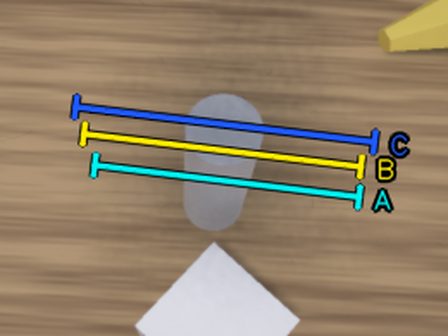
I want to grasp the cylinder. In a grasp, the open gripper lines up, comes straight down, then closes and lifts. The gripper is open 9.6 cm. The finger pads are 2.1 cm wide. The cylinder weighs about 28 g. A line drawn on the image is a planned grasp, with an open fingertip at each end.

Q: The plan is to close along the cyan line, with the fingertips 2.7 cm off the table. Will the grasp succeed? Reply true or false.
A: true
